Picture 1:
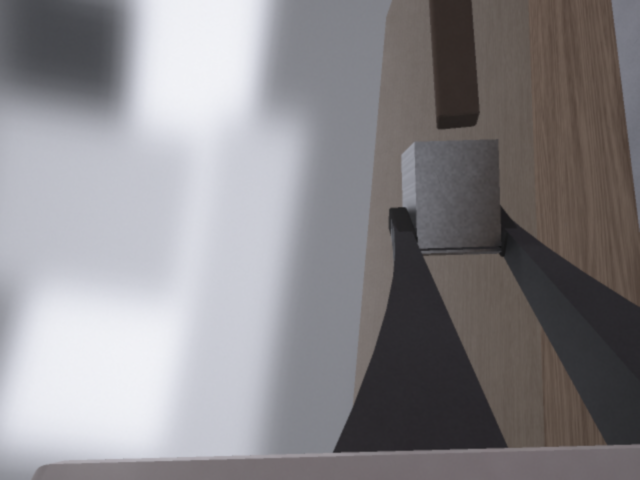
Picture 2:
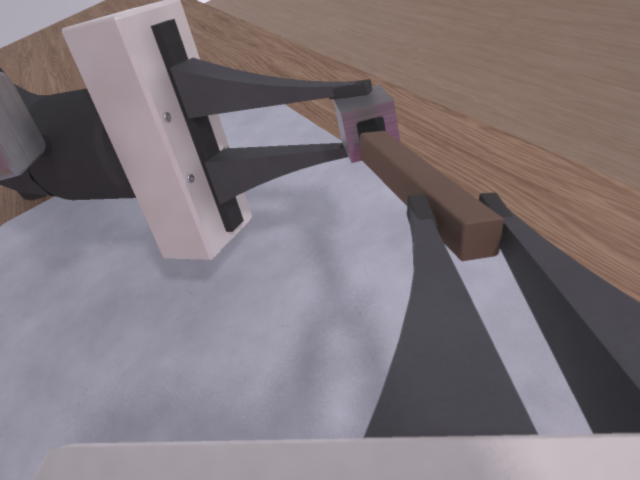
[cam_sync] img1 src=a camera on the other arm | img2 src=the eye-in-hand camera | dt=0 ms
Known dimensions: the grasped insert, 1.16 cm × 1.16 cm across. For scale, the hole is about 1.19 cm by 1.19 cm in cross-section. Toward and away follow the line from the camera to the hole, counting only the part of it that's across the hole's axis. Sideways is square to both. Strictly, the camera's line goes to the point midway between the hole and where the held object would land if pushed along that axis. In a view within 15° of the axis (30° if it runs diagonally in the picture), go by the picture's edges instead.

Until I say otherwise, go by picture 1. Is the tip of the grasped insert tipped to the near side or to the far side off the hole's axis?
near side

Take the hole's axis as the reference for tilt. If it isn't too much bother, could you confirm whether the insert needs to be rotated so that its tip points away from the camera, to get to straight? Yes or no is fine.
Yes

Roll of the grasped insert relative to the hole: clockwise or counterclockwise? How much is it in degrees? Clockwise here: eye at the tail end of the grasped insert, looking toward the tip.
clockwise, 11°

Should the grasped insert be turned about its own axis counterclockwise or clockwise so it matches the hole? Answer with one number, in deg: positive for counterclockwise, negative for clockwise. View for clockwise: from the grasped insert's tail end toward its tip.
+11

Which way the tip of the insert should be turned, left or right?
It should be turned to the left.

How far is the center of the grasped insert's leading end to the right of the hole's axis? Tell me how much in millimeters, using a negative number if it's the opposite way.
+3
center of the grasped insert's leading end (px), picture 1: [457, 121]
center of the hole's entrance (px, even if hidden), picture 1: [446, 147]
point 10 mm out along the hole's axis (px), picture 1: [445, 113]
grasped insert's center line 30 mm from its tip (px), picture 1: [451, 25]
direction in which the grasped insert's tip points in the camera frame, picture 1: [0.03, 0.99, -0.13]
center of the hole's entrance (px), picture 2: [372, 132]
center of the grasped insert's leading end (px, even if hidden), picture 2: [373, 145]
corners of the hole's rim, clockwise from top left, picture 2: [355, 122], [383, 115], [387, 142], [361, 148]
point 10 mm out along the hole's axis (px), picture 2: [376, 139]
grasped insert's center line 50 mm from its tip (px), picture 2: [420, 186]
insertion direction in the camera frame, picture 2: [-0.09, -0.48, 0.87]
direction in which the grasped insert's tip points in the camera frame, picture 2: [-0.23, -0.44, 0.87]
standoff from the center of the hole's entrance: 7 mm
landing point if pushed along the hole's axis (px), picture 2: [369, 140]
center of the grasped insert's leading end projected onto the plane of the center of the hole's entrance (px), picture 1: [458, 146]

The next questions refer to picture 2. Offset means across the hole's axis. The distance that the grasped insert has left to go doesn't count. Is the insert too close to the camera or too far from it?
Too far
